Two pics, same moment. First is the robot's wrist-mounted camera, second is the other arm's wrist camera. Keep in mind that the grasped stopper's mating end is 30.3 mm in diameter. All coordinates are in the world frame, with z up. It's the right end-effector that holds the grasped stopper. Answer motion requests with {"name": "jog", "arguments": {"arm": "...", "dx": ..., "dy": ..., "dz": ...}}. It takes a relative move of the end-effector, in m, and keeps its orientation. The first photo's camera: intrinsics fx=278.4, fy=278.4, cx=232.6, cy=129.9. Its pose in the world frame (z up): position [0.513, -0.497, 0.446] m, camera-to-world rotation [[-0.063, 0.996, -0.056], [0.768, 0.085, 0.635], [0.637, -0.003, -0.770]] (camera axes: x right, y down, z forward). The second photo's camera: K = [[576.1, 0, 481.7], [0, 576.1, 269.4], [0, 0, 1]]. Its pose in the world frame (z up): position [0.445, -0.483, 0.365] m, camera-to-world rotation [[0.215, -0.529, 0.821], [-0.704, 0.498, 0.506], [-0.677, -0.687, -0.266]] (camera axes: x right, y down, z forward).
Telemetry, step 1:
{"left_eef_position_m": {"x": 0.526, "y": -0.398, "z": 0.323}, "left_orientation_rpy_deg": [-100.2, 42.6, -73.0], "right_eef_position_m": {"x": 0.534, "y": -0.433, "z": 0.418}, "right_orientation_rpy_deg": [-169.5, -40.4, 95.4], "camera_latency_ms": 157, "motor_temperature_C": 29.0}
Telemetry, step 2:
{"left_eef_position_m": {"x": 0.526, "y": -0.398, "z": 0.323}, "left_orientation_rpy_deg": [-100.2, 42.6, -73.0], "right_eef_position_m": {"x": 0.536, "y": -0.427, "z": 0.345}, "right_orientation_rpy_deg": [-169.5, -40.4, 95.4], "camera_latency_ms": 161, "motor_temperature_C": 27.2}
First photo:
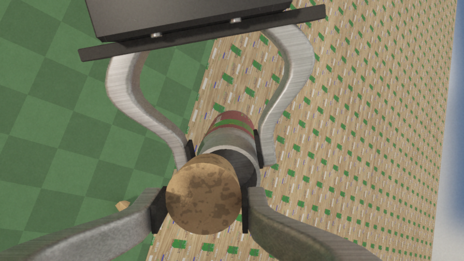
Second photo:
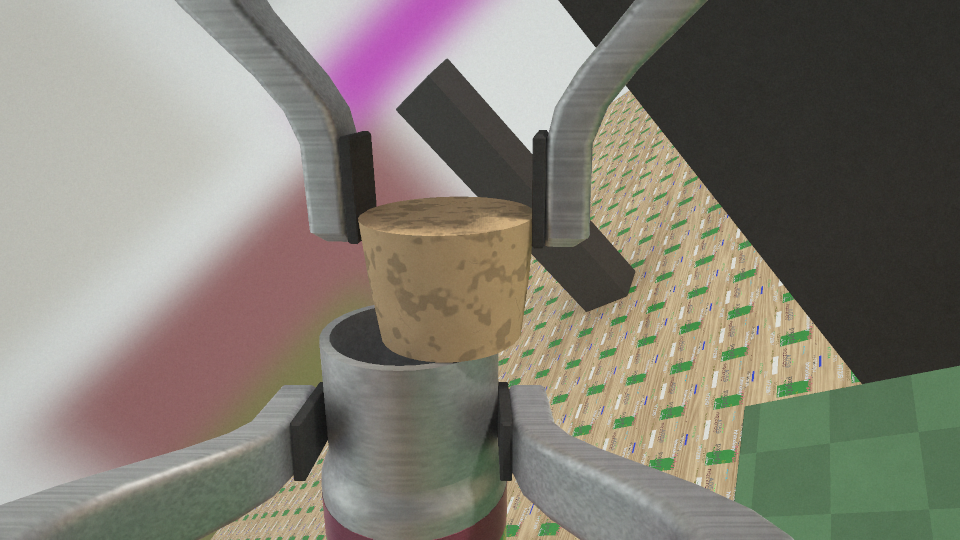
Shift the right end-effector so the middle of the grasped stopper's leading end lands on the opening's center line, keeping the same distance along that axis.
{"name": "jog", "arguments": {"arm": "right", "dx": -0.001, "dy": 0.006, "dz": 0.006}}
